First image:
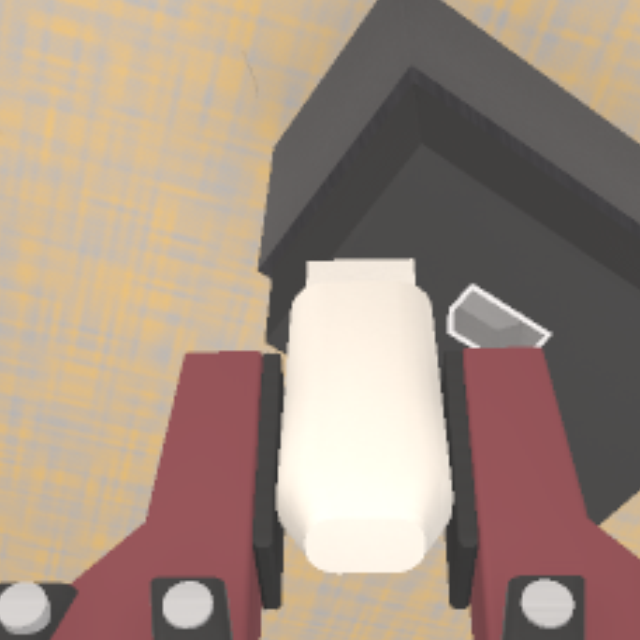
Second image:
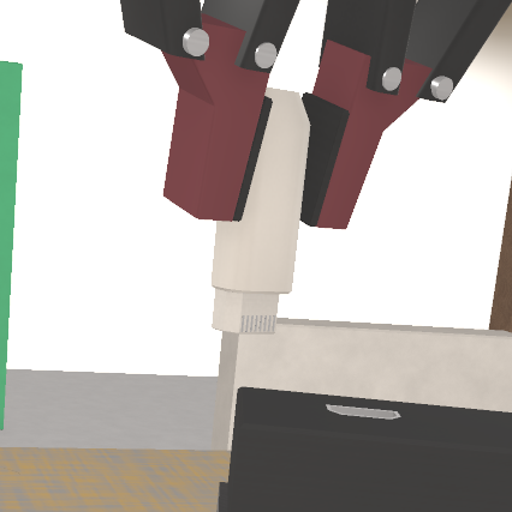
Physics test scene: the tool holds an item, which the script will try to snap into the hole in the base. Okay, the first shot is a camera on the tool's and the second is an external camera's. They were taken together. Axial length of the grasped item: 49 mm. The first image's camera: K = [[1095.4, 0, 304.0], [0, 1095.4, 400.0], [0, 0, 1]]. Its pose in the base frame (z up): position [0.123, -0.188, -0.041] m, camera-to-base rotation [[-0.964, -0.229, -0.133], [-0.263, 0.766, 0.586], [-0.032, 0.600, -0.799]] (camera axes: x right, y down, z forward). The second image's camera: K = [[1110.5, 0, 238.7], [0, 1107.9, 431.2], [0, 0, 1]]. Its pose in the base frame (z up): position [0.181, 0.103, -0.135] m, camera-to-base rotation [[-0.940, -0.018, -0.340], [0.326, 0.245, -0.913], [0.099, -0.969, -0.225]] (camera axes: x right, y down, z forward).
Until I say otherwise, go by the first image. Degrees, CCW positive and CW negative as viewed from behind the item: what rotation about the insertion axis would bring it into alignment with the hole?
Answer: -36.1°
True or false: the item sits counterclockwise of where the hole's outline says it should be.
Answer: True.
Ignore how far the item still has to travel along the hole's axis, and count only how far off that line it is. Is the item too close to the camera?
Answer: Yes.
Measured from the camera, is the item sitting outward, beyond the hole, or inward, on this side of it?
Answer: Inward
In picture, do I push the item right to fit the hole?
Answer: Yes
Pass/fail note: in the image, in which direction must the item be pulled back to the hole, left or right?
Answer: Right
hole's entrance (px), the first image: (493, 329)
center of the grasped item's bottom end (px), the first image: (360, 282)
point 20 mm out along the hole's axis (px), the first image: (508, 409)
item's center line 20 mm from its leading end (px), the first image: (362, 369)
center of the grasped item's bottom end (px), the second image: (247, 331)
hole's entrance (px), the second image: (363, 412)
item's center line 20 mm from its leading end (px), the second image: (256, 236)
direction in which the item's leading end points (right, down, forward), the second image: [-0.10, 0.97, 0.22]
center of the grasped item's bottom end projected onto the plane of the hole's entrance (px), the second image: (240, 398)
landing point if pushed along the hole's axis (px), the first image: (359, 229)
